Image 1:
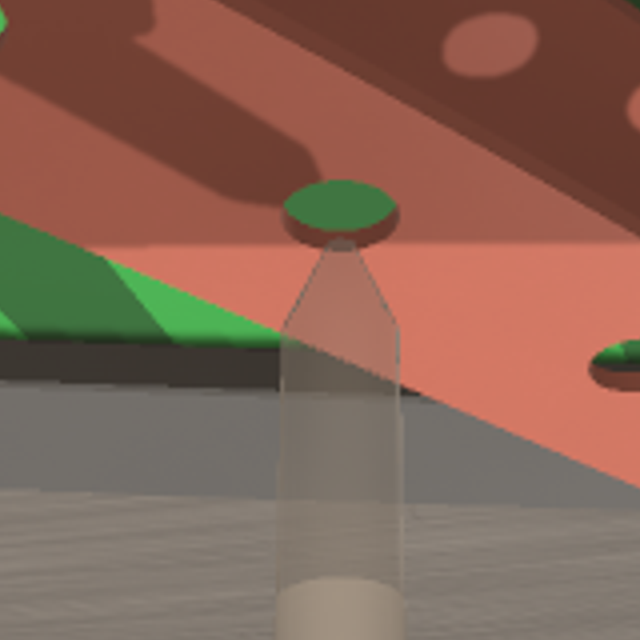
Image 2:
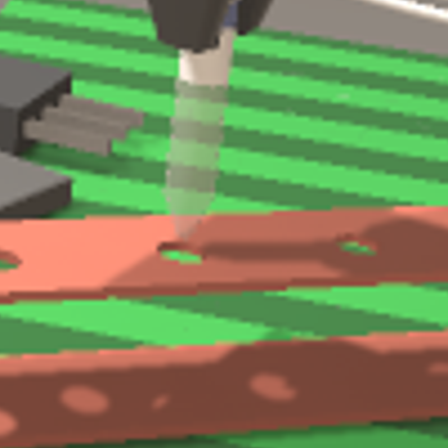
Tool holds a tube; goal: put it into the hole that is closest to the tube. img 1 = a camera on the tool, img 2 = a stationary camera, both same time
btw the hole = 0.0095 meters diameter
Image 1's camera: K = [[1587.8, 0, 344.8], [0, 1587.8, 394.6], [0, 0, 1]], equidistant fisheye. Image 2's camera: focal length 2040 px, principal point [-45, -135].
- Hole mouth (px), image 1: [340, 216]
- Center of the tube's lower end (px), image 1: [340, 246]
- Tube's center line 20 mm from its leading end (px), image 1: [340, 473]
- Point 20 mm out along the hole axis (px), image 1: [341, 437]
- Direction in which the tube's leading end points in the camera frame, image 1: [0.00, -0.86, 0.50]
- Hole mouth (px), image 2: [182, 251]
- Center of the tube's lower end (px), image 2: [183, 236]
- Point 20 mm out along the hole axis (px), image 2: [195, 147]
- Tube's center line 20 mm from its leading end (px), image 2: [196, 132]
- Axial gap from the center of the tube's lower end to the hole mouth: 2.8 mm
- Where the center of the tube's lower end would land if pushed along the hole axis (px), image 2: [181, 251]
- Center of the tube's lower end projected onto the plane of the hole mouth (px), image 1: [340, 217]
